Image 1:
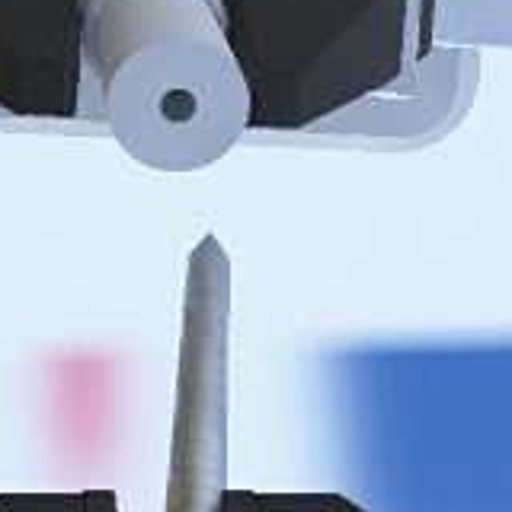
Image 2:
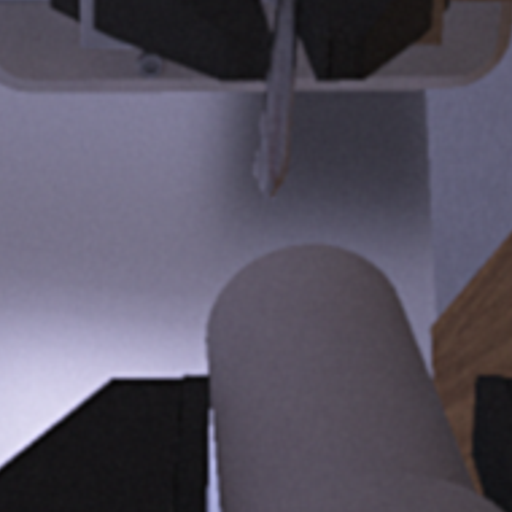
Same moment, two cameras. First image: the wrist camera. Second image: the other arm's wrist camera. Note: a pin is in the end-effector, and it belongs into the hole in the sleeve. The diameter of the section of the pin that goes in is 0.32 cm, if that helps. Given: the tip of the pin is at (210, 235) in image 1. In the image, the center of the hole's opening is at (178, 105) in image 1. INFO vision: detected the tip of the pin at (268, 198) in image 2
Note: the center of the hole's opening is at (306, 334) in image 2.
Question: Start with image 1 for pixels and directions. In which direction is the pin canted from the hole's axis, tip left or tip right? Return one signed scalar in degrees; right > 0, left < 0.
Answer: +9
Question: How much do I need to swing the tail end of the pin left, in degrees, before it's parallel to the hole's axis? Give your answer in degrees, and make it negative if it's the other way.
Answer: -9
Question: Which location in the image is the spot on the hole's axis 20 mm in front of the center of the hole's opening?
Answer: (208, 202)
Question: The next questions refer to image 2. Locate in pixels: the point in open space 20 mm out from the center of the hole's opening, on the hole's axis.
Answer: (271, 184)
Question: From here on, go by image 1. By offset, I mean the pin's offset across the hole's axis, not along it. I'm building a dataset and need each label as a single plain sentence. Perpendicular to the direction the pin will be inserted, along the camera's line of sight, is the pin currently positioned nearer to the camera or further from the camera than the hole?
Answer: It is positioned further from the camera.
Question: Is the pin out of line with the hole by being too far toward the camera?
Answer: No
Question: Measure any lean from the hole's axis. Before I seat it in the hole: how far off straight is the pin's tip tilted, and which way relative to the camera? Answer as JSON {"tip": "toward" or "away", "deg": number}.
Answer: {"tip": "away", "deg": 5}
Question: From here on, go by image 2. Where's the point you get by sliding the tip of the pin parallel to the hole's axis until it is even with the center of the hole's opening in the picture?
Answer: (304, 362)
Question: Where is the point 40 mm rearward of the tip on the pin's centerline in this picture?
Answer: (286, 26)
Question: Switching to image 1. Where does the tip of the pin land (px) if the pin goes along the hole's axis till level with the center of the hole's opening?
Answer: (177, 126)
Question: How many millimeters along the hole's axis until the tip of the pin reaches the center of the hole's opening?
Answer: 21 mm
